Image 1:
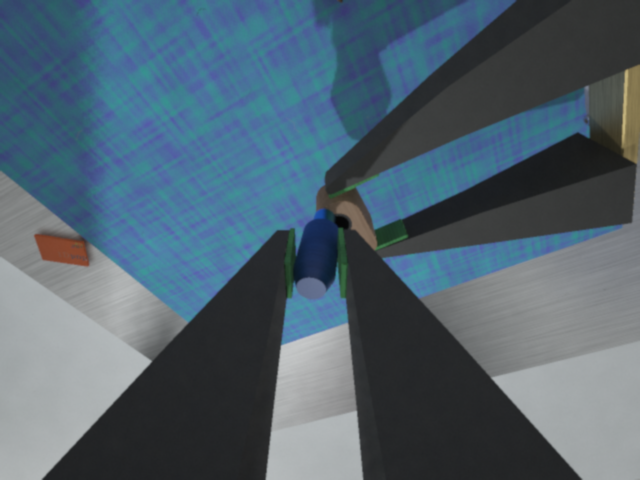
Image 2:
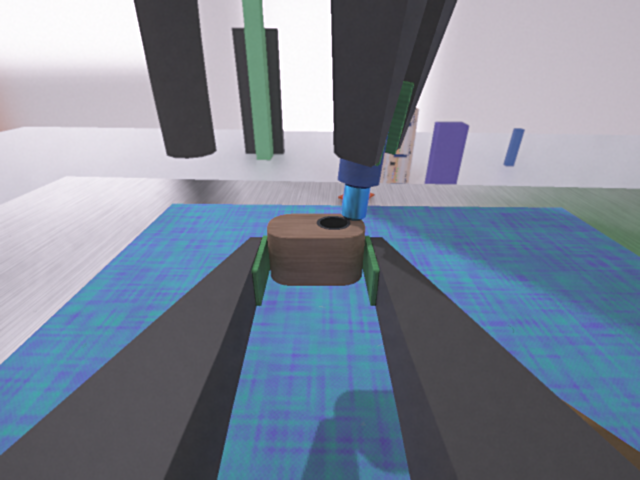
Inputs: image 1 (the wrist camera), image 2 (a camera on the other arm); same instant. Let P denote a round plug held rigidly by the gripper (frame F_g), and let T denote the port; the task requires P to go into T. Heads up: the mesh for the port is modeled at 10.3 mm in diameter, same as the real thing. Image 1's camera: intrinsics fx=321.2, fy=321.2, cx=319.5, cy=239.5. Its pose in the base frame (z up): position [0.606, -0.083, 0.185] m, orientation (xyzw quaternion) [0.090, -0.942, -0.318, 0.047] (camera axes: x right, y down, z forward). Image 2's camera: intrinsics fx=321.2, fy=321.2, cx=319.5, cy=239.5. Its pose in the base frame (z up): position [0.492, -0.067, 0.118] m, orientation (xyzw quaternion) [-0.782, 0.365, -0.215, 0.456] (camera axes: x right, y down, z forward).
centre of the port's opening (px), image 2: (333, 222)
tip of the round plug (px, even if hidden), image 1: (325, 216)
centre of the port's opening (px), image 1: (338, 224)
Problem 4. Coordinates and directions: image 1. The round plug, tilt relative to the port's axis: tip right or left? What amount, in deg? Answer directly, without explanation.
right, 7°
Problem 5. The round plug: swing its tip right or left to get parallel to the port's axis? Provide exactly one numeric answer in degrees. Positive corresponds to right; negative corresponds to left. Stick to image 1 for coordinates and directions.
-7
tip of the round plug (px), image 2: (352, 218)
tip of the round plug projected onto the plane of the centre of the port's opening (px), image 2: (352, 219)
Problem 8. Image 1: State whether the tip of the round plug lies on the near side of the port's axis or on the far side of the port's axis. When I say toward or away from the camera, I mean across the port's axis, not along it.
near side
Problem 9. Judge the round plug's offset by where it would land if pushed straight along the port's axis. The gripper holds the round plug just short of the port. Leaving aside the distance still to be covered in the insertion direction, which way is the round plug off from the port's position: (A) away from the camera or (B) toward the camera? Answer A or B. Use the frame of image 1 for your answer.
B
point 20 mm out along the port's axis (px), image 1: (340, 253)
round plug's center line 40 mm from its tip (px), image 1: (313, 276)
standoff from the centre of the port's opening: 0.6 mm
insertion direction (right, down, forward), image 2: [0.00, 0.89, 0.46]
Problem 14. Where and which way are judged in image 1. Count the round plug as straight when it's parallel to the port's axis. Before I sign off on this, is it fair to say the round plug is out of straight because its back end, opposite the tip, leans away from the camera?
No
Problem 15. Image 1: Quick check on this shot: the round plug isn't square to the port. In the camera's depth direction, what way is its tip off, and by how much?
Away from the camera, 3°
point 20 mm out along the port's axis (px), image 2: (334, 169)
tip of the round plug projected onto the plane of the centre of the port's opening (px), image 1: (325, 215)
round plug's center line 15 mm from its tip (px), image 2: (358, 178)
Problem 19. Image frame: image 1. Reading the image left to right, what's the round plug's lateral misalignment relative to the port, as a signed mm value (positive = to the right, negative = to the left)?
-5.7 mm
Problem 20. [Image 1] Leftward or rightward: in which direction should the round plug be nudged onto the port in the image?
Rightward
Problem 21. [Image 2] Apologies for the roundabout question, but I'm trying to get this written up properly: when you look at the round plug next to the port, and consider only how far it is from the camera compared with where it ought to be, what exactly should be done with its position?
Move it closer to the camera
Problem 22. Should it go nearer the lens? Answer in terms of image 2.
Yes
